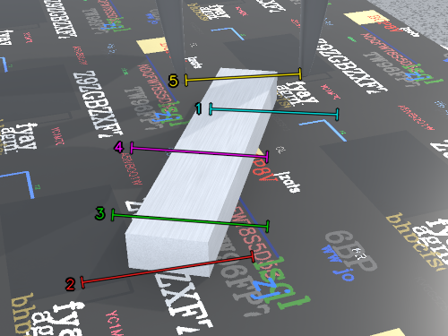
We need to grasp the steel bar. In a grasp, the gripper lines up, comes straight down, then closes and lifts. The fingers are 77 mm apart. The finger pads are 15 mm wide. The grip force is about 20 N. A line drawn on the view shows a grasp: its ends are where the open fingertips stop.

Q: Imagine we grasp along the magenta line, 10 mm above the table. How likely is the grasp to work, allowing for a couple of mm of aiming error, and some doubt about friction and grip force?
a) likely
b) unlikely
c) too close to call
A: a
